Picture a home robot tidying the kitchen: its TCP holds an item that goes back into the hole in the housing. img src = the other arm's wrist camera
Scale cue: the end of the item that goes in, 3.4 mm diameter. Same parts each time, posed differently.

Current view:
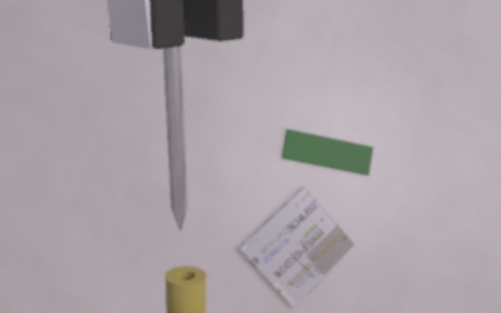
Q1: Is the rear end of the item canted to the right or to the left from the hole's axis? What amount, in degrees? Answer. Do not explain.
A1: left, 2°
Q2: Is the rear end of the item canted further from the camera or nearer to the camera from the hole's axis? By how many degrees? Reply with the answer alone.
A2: 0°
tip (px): (180, 229)
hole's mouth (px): (185, 275)
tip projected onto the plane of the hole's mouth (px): (181, 277)
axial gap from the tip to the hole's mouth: 11 mm

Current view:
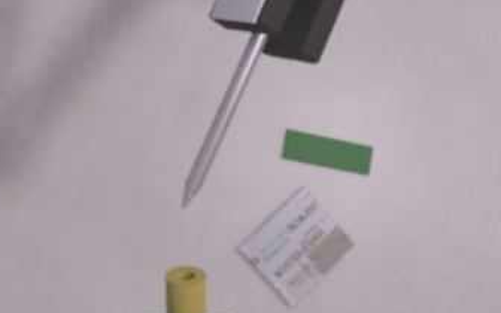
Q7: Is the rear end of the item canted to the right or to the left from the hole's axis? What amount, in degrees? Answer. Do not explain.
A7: right, 25°
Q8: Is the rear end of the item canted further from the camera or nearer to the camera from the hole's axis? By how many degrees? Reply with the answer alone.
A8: further, 18°
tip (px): (182, 208)
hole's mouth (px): (185, 275)
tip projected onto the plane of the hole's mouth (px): (183, 270)
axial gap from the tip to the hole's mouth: 14 mm

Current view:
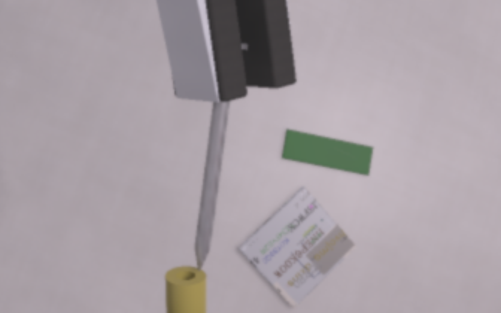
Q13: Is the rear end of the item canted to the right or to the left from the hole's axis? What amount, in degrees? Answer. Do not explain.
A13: right, 7°
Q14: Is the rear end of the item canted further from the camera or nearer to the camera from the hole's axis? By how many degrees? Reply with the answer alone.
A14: further, 6°
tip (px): (199, 270)
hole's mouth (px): (185, 275)
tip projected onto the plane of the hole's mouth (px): (199, 271)
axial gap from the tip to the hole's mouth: 0 mm

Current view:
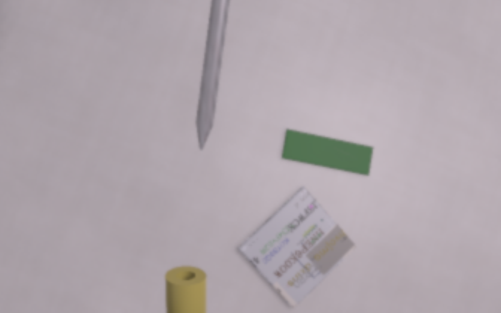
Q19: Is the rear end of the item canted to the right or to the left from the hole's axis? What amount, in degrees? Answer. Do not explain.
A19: right, 8°
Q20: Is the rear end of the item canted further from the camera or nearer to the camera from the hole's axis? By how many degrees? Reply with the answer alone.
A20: further, 5°
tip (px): (201, 149)
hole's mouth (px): (185, 275)
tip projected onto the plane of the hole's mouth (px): (201, 282)
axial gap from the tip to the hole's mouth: 28 mm
